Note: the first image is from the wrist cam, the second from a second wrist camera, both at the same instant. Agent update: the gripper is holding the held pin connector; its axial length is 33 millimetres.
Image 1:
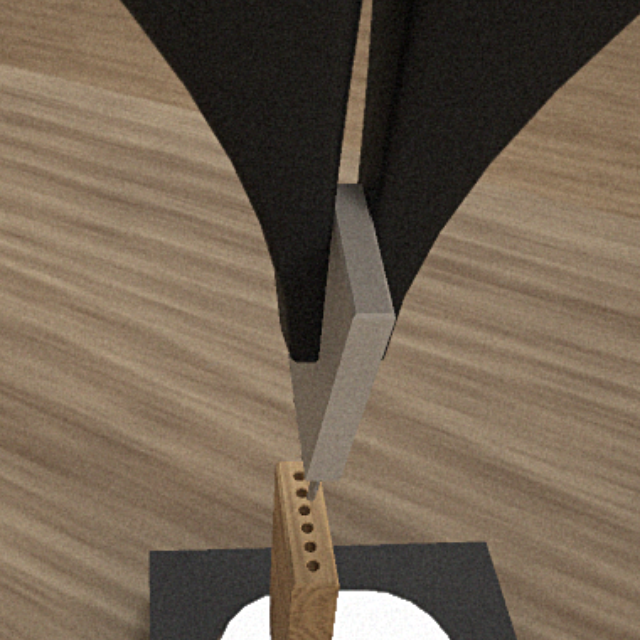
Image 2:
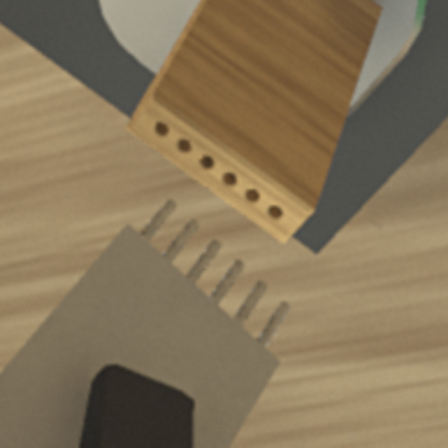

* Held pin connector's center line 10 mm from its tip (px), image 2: (173, 329)
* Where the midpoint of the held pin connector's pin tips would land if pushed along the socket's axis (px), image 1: (300, 493)
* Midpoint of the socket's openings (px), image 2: (218, 171)
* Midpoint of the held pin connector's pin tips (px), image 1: (303, 447)
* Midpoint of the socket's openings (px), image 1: (305, 518)
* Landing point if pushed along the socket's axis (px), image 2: (252, 194)
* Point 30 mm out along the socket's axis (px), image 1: (321, 329)
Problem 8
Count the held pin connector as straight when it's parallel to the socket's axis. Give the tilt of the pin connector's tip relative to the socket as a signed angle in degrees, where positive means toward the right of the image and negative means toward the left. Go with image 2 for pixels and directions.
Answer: +9.8°
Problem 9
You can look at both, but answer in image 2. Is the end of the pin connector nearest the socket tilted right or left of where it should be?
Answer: right
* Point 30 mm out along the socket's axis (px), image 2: (103, 423)
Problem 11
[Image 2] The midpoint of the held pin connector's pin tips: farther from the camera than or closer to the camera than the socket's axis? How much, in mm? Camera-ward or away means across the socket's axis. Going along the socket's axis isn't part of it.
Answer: 1 mm farther
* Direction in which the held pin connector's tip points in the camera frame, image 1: [0.00, 0.64, 0.77]
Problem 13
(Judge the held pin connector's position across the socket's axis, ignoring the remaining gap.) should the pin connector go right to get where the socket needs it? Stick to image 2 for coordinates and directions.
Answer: no
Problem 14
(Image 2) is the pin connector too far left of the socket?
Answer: no
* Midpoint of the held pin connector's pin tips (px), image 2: (227, 254)
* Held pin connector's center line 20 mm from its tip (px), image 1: (333, 339)
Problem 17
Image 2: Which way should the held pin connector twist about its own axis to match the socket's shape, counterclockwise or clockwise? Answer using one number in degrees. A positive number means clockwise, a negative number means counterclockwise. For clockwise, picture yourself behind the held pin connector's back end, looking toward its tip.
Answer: 0.7
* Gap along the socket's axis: 8 mm
